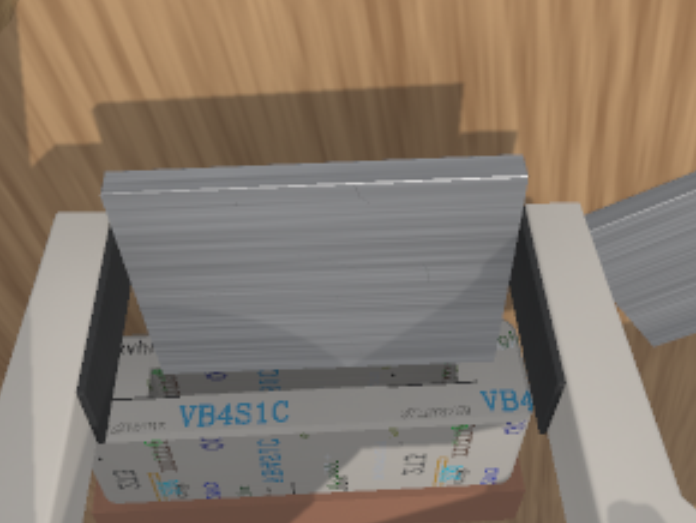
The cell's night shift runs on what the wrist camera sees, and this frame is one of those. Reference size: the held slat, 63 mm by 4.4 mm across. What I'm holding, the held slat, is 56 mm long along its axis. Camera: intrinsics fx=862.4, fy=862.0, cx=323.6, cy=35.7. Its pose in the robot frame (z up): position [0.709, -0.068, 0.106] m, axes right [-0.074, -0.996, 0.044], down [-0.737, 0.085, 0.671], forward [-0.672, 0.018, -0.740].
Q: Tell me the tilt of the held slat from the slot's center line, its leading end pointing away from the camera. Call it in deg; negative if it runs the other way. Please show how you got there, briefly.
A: Leading end at (328, 357)
50 mm back along its center line: (315, 198)
If it were straight, that would be at (324, 197)
The difference has a component of 0.0 px towards the camera
At about 5.29 px/mm, that's 0.0 / 5.29 = 0.0 mm
Its back end leans asin(0.0 / 50) = 0° that way
So: 0

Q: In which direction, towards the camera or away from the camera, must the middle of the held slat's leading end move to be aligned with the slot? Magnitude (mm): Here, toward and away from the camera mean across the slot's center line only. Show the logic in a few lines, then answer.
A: Leading end at (328, 357), slot at (303, 374)
Gap along the axis ≈ 17.7 mm
Pushed straight in, it lands at (329, 399)
Its miss has a component of 26.7 px towards the camera
Scale that way ≈ 4.67 px/mm
Offset = 26.7 / 4.67 = 5.7 mm
So: Away, 5.7 mm

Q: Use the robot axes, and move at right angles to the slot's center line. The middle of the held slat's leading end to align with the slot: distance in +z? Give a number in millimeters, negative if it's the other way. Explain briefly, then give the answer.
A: Move right ≈ -5.1 mm, along [-0.06, -1.00, -0.01]
Move away from the camera ≈ 5.7 mm, along [0.00, 0.01, -1.00]
z: -5.1 × -0.01 + 5.7 × -1.0 = -5.6 mm
So: -5.6

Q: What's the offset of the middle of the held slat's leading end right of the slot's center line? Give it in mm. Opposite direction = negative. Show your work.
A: Leading end at (328, 357), slot at (303, 374)
Gap along the axis ≈ 17.7 mm
Pushed straight in, it lands at (329, 399)
Its miss has a component of 24.4 px right
Scale that way ≈ 4.81 px/mm
Offset = 24.4 / 4.81 = 5.1 mm
So: +5.1

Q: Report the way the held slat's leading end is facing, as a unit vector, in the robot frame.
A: [-1.00, 0.03, 0.00]

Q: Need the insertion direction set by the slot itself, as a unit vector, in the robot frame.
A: [-1.00, 0.06, 0.00]

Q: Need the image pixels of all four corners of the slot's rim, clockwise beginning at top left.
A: (150, 368), (454, 353), (458, 380), (147, 396)

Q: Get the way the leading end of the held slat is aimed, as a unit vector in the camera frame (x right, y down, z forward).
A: [0.04, 0.74, 0.67]

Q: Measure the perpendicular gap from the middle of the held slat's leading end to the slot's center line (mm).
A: 7.6 mm
